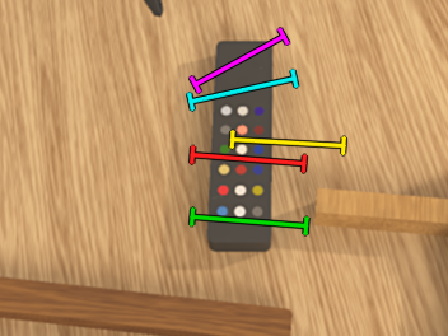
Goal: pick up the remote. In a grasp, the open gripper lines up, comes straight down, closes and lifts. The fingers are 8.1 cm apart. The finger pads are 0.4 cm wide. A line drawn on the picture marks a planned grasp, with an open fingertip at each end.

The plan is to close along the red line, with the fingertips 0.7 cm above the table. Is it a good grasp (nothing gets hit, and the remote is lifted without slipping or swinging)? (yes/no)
yes
